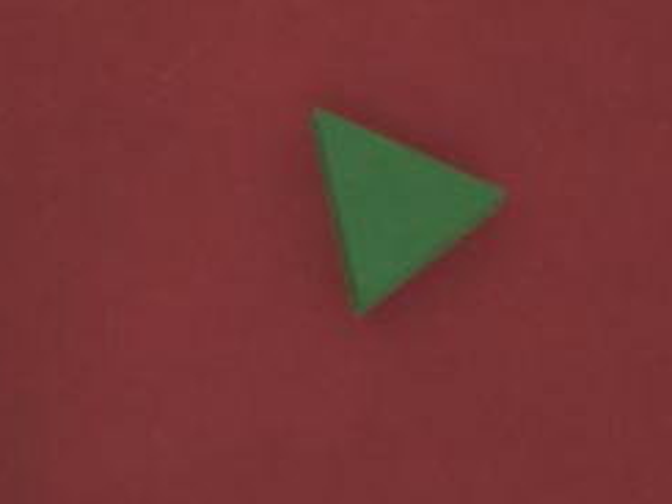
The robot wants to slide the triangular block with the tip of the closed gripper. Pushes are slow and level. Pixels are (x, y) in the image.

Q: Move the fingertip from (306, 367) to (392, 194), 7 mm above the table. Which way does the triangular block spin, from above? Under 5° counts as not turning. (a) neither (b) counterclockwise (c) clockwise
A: b
